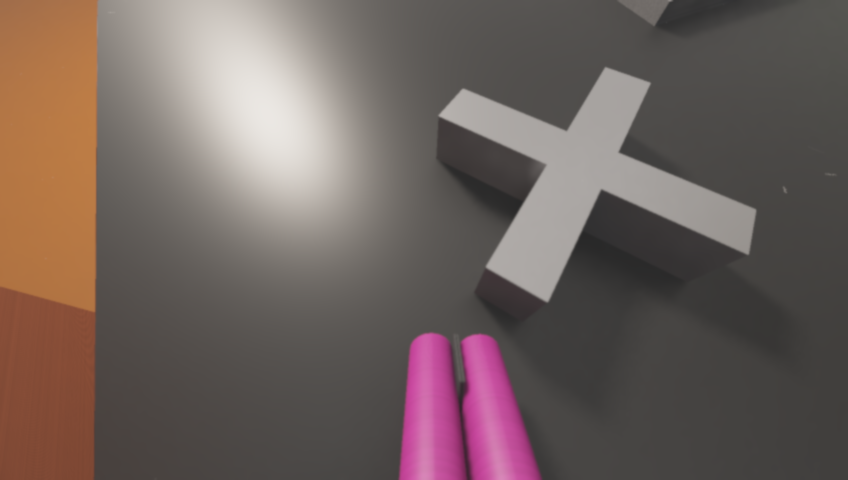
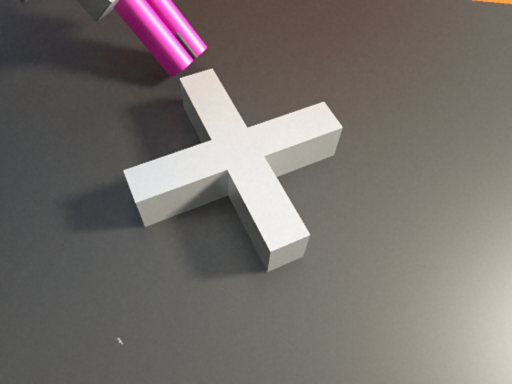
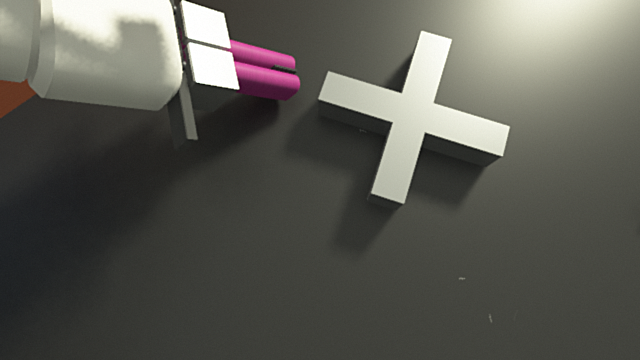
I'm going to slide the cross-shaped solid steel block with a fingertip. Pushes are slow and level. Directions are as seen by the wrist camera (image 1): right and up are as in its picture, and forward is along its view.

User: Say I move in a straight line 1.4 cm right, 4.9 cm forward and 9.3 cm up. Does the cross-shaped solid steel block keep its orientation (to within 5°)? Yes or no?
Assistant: No

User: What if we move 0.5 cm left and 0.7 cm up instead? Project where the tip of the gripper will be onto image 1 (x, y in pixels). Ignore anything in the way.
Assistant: [439, 340]

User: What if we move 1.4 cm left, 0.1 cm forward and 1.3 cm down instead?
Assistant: [410, 401]

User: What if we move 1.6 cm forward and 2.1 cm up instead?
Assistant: [449, 289]
